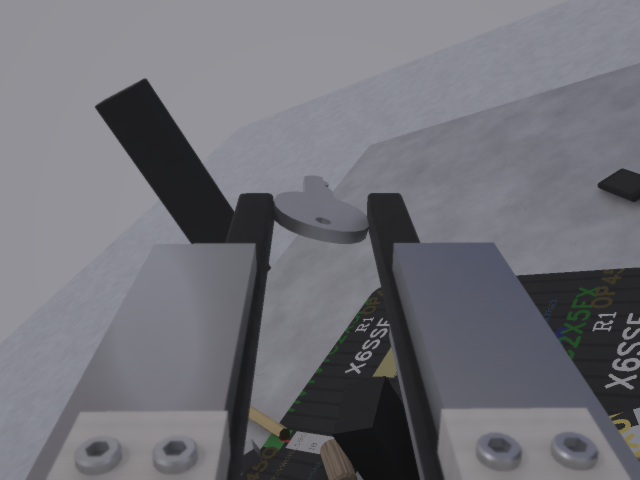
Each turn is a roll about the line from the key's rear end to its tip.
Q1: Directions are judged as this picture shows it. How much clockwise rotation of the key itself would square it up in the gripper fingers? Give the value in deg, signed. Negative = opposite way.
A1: -13

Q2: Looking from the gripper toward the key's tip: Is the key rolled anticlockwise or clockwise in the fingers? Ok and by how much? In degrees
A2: 13 degrees clockwise

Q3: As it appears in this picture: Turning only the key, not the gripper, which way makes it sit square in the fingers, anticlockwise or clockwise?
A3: Anticlockwise

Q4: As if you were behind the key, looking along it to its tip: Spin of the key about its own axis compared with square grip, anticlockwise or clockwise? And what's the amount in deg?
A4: 13 degrees clockwise
